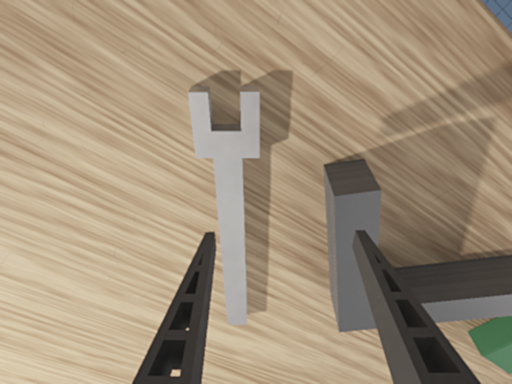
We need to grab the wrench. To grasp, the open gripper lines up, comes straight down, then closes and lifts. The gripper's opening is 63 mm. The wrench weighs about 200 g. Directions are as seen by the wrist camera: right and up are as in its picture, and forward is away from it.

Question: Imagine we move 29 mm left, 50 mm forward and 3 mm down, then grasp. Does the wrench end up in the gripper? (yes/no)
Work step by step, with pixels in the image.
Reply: Open fingertips: (178, 233) and (282, 232)
Their height above the table: 5 mm
Way in: clear.
The fingers overlap it by 3 mm from their tips.
Width at the pads: 14 mm
Once gripped, the pads press on it head-on.
Weight: about 200 g
Center of mass: (232, 222), 7 mm horizontally from the middle of where it's gripped
The pads can hold that.
Answer: yes

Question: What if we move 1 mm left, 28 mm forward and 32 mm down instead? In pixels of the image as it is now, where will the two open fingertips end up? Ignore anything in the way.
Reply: (219, 292) and (336, 291)

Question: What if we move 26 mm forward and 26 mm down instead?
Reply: (221, 281) and (339, 280)

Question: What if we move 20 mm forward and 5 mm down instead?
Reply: (220, 243) and (342, 242)

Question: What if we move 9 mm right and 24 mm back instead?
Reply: (231, 248) and (395, 247)

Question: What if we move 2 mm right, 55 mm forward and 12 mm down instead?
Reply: (229, 246) and (330, 245)

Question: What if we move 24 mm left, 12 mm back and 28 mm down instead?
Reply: (155, 311) and (304, 309)

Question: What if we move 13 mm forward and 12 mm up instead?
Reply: (218, 211) and (346, 210)

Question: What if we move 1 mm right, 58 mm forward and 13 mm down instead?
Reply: (228, 247) and (328, 246)
